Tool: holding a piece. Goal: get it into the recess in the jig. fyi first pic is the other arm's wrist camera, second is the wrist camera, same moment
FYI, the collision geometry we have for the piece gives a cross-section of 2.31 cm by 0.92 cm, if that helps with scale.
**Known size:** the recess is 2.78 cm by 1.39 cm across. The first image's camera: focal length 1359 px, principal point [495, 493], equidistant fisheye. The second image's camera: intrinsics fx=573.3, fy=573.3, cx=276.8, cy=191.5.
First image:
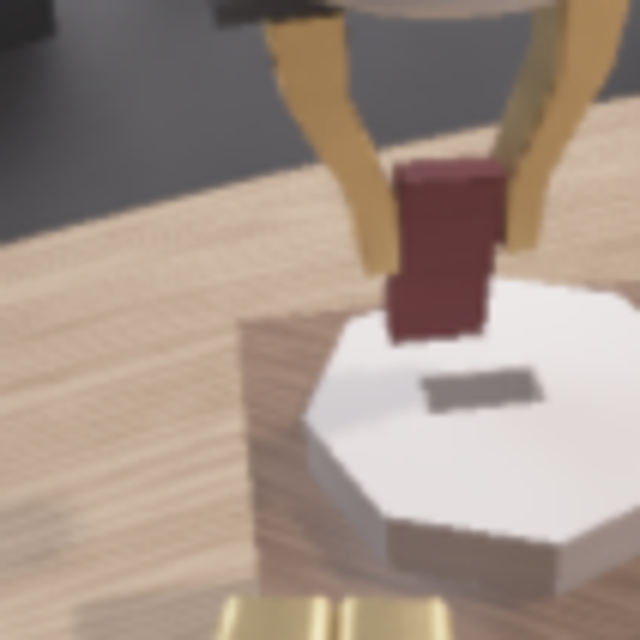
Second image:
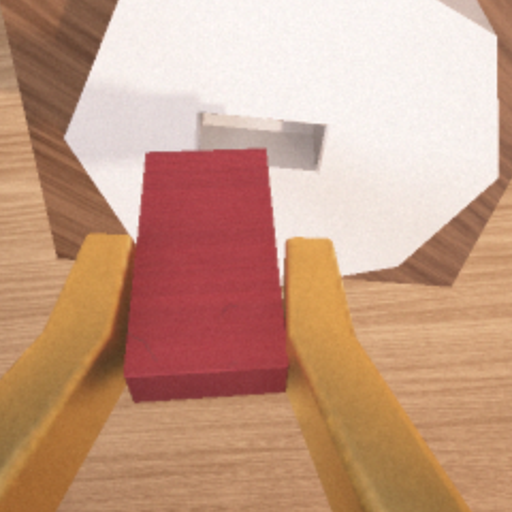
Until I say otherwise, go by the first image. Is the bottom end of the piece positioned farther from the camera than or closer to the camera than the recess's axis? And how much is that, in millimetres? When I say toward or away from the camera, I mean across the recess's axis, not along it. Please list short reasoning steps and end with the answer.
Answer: The first image: leading end at [433, 330], recess at [482, 388]
The second image: leading end at [207, 166], recess at [260, 145]
Let g be the gap along the axis, d the offset away from the first image's camera, and s the offset to the right in the first image
s ≈ -11.6 mm
In the first image it looks 13.6 mm out along the axis: 0.77 g + 0.63 d + 0.01 s = 13.6
In the second image it looks 4.4 mm out along the axis: 0.64 g - 0.75 d + 0.19 s = 4.4
Solving: g = 14.7 mm, d = 3.8 mm
=> Farther, 3.8 mm
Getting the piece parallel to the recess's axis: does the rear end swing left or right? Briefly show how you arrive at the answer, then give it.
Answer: Leading end at [433, 330]
30 mm back along its center line: [444, 226]
If it were straight, that would be at [431, 222]
The difference has a component of 12.5 px right
At about 4.47 px/mm, that's 12.5 / 4.47 = 2.8 mm
Its rear end leans asin(2.8 / 30) = 5° that way, so its leading end points left
=> Left
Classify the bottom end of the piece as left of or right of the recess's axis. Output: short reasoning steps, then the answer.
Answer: Leading end at [433, 330], recess at [482, 388]
Gap along the axis ≈ 14.8 mm
Pushed straight in, it lands at [434, 379]
Its miss has a component of 47.8 px left
Scale that way ≈ 4.11 px/mm
Offset = 47.8 / 4.11 = 11.6 mm
=> Left
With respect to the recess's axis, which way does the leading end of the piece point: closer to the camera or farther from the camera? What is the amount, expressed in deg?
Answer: Farther, 2°
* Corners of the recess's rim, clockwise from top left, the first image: [421, 376], [532, 364], [544, 400], [429, 413]
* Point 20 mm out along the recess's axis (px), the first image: [482, 321]
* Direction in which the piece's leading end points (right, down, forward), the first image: [-0.11, 0.69, 0.71]
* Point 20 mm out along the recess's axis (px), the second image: [258, 208]
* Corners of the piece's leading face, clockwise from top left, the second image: [145, 151], [266, 147], [265, 179], [151, 184]
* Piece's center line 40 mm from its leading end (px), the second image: [208, 352]
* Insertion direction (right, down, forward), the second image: [-0.01, -0.70, 0.72]
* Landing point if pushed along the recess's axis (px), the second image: [213, 120]
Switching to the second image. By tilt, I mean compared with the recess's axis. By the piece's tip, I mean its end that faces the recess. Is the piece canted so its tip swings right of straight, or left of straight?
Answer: Left
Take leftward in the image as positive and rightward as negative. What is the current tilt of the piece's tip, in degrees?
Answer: 5°
